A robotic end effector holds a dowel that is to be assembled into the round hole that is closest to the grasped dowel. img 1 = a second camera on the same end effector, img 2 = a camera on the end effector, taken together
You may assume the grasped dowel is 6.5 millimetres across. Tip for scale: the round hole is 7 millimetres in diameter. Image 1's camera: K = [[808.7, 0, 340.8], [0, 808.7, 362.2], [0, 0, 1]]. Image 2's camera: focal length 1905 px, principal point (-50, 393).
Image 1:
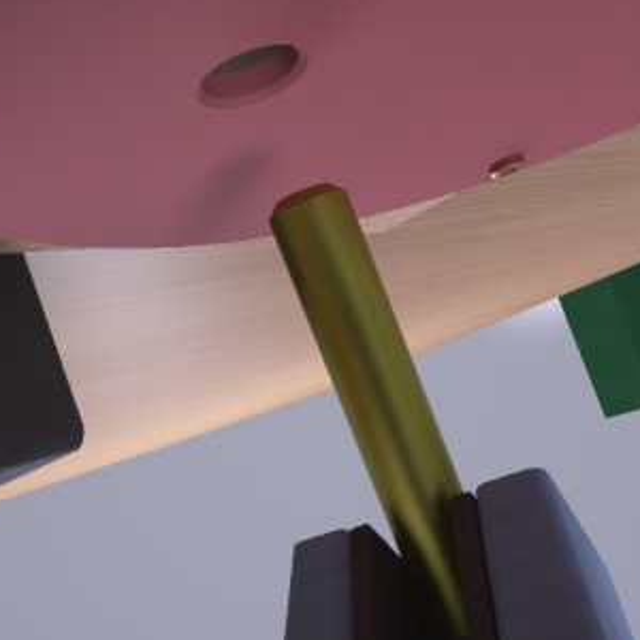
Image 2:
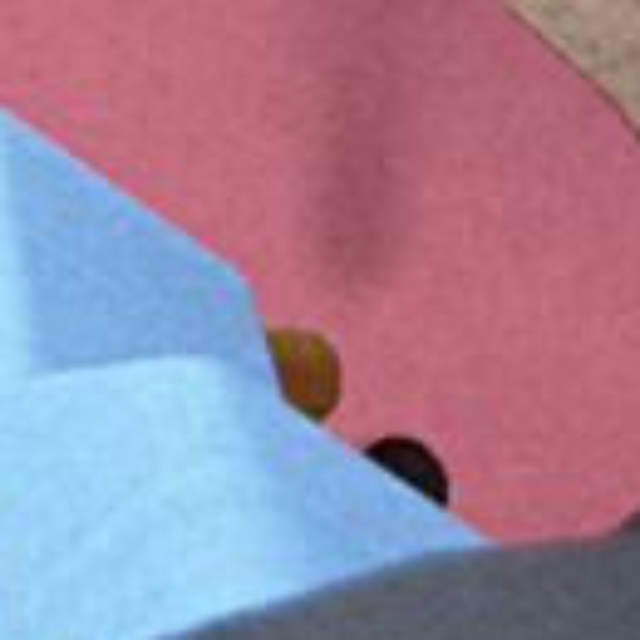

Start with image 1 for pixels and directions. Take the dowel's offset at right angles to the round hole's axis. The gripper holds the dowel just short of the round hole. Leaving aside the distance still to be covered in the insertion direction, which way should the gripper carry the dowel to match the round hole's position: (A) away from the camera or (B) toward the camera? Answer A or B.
B
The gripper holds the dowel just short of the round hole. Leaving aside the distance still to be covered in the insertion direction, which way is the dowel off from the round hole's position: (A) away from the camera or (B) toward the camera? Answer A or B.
A
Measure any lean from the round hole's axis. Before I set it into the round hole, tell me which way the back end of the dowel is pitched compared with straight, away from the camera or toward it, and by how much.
Away from the camera by 7°
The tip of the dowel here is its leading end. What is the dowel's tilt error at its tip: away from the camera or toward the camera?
The tip is off by 7° toward the camera.
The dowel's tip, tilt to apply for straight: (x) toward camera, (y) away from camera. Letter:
y
